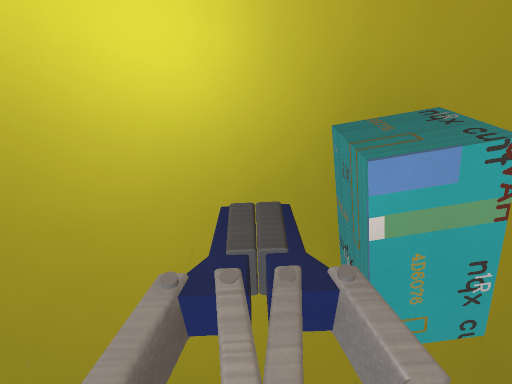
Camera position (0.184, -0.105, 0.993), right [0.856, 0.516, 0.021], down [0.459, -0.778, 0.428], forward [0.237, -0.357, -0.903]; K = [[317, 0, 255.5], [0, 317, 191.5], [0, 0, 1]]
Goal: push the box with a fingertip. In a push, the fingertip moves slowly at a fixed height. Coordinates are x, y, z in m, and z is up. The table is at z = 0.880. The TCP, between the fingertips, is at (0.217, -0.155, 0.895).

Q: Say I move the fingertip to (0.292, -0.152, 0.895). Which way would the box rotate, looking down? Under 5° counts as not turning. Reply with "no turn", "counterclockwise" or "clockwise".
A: counterclockwise

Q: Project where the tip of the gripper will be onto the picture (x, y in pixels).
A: (416, 297)

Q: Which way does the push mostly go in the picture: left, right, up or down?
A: right

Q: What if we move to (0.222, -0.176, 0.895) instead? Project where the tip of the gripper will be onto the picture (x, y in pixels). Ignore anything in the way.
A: (240, 271)

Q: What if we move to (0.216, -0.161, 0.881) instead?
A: (247, 216)
